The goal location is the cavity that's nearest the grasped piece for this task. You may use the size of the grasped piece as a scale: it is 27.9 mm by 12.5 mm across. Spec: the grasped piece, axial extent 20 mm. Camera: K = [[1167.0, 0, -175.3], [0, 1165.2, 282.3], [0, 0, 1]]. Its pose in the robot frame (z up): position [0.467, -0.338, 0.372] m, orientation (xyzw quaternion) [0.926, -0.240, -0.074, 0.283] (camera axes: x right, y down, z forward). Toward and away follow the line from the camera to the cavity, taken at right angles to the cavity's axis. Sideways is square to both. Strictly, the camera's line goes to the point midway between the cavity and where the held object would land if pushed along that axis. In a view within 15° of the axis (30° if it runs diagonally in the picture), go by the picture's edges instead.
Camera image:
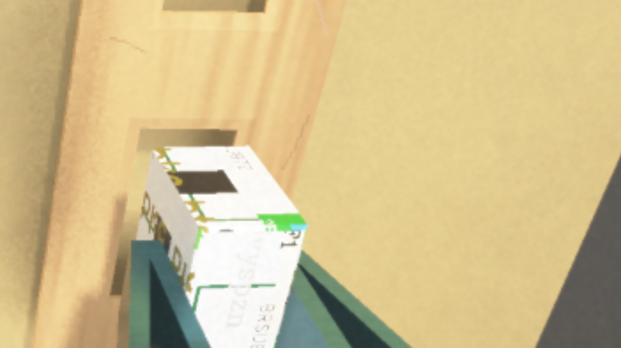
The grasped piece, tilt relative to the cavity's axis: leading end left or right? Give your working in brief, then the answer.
Leading end at [180, 238]
20 mm back along its center line: [230, 325]
If it were straight, that would be at [222, 325]
The difference has a component of 6.9 px right
At about 8.67 px/mm, that's 6.9 / 8.67 = 0.8 mm
Its tail end leans asin(0.8 / 20) = 2° that way, so its leading end points left
So: Left
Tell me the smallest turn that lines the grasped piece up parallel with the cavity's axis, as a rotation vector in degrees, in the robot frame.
[-1, -2, 0]
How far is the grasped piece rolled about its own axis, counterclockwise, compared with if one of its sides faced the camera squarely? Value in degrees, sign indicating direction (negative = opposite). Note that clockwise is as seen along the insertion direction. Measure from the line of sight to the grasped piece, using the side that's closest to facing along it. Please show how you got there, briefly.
Across its leading end, its midline runs from [138, 239] to [223, 237]
Square to the camera, that would run from [141, 258] to [220, 217]
So it's rolled about 33° clockwise
So: -33
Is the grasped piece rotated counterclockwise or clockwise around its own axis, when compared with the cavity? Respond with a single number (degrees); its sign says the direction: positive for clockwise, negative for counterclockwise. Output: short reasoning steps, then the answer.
Across its leading end, its midline runs from [138, 239] to [223, 237]
Matched to the cavity, that would run from [138, 238] to [223, 237]
So it's rolled about 1° counterclockwise
So: -1
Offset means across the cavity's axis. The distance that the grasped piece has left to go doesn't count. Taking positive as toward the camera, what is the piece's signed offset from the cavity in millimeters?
+7.6 mm
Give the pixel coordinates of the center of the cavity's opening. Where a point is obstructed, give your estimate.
[171, 220]
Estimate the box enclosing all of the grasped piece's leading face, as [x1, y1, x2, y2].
[123, 147, 243, 320]
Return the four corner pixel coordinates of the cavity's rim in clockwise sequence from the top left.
[141, 130], [239, 132], [199, 301], [110, 300]
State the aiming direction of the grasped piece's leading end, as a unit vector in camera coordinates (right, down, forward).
[-0.05, -0.56, 0.83]
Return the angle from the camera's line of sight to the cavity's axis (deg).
35
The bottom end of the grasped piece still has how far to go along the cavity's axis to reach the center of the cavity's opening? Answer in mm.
15.7 mm
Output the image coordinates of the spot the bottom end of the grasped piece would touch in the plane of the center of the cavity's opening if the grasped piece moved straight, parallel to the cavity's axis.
[153, 181]
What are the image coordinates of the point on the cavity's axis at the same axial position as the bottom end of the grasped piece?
[200, 278]
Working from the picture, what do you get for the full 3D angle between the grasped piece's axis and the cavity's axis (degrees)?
3
